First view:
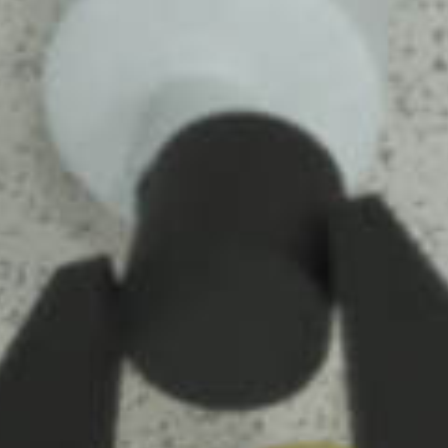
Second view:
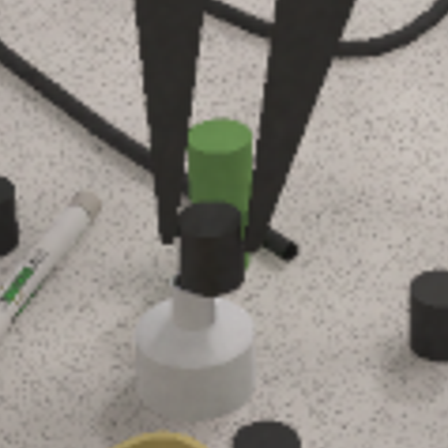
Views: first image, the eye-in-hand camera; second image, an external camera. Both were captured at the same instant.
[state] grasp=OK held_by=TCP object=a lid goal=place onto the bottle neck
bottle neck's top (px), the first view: (188, 203)
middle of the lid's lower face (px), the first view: (247, 194)
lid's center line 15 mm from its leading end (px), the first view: (228, 294)
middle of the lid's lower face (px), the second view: (212, 278)
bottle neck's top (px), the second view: (192, 280)
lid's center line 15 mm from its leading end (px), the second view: (210, 233)
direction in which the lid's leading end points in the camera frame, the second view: [0.03, 0.91, 0.42]
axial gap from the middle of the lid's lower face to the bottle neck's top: 0.1 mm
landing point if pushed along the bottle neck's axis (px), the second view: (212, 279)
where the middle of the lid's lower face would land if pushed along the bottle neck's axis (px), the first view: (247, 193)
